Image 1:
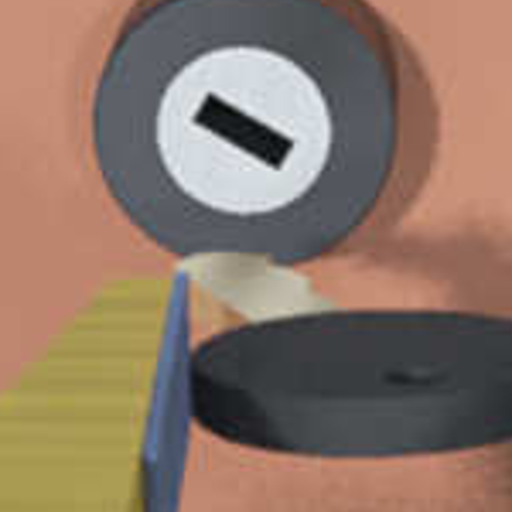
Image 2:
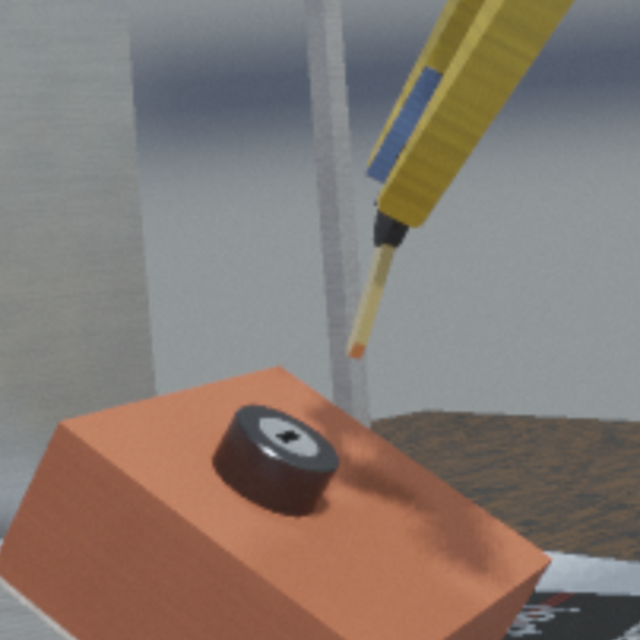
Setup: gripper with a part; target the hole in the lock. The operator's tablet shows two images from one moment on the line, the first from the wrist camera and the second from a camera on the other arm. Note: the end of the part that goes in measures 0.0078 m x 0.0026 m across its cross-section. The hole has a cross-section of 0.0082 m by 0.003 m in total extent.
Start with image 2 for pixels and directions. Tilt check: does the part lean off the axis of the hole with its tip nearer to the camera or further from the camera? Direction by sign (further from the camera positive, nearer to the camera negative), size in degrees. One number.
-19

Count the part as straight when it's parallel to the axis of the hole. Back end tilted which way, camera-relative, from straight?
Away from the camera.

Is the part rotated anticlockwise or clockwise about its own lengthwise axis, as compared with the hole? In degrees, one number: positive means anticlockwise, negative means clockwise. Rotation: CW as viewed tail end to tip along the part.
31

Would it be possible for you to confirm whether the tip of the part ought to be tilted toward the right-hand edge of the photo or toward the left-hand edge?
It ought to be tilted toward the left-hand edge.

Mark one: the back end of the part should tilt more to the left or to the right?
right
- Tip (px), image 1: (212, 270)
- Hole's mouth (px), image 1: (243, 131)
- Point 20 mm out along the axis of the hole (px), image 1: (225, 213)
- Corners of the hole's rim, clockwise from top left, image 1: (208, 90), (297, 141), (278, 172), (190, 121)
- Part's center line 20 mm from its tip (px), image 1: (300, 328)
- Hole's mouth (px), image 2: (288, 436)
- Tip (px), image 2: (353, 357)
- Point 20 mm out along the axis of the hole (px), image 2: (332, 357)
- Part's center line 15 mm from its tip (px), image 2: (373, 287)
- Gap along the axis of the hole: 22.1 mm
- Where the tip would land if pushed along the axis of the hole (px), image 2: (304, 445)
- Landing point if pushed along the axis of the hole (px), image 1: (233, 174)

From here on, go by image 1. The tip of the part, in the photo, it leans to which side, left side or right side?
left

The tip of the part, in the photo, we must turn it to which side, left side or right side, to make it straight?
right
